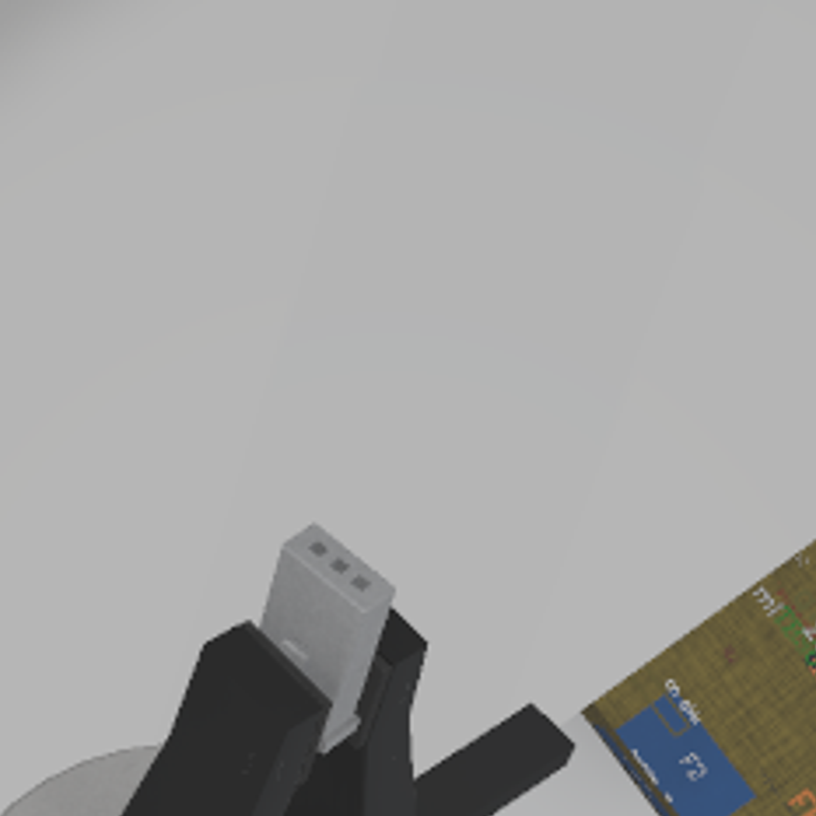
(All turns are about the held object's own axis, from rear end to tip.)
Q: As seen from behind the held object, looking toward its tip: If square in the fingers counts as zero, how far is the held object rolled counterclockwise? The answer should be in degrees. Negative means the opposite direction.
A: -5
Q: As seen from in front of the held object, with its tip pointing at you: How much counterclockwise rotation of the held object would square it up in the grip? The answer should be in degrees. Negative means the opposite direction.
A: -5
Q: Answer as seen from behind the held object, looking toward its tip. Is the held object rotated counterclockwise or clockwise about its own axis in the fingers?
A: clockwise
